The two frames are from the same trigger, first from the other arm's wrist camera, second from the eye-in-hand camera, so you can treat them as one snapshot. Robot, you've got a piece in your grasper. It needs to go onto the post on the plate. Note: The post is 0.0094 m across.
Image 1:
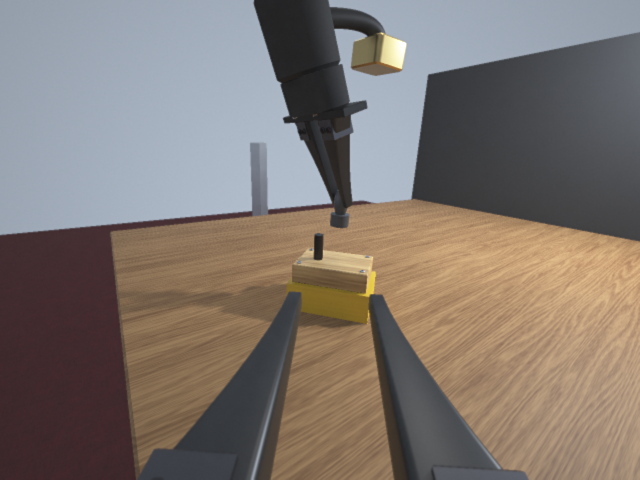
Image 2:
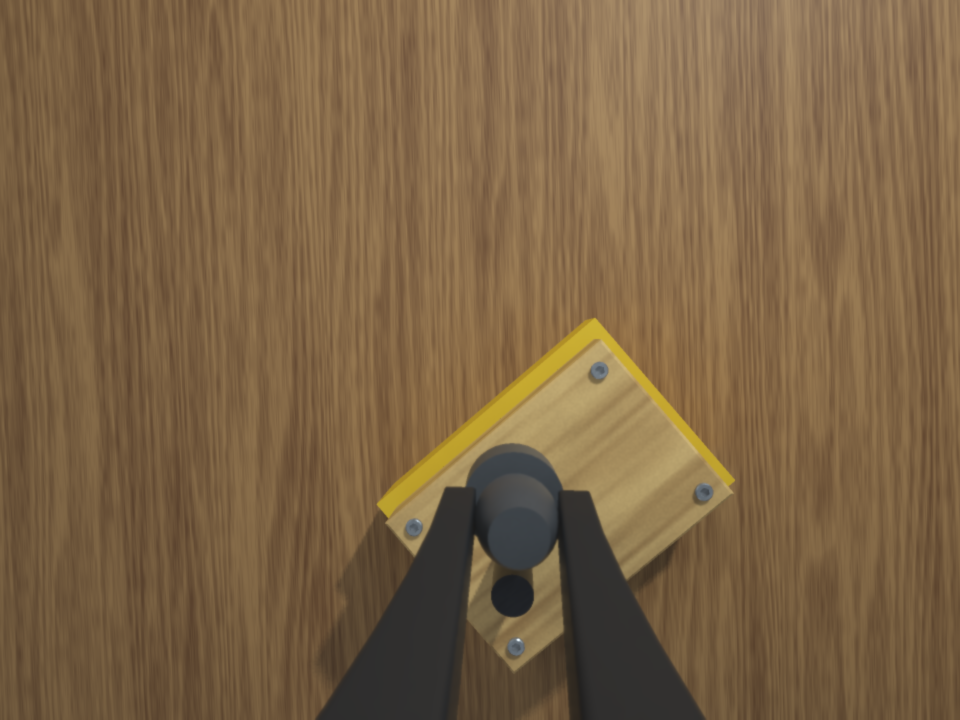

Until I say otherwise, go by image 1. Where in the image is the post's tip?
(319, 234)
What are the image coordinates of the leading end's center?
(339, 225)
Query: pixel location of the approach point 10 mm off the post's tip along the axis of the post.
(319, 224)
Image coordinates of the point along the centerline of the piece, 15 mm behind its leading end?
(340, 211)
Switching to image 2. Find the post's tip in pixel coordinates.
(512, 596)
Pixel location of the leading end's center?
(512, 489)
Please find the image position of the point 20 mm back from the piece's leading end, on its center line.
(515, 512)
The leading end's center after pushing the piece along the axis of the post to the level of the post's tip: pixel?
(512, 483)
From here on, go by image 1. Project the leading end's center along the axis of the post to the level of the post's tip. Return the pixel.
(338, 231)
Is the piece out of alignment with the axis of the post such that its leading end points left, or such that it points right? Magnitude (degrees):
2° left
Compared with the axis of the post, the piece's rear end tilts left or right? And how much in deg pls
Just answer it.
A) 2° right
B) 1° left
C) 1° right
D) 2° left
A
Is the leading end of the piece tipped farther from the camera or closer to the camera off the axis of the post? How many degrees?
1° farther
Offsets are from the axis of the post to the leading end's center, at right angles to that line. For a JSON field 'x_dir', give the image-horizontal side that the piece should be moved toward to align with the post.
left
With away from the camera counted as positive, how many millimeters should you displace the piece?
-14.6 mm
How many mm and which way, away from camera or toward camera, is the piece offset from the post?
14.6 mm away from the camera.
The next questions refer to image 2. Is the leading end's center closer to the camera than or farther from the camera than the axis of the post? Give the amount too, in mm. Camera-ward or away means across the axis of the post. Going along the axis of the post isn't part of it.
24.7 mm closer
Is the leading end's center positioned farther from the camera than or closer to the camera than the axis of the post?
Closer
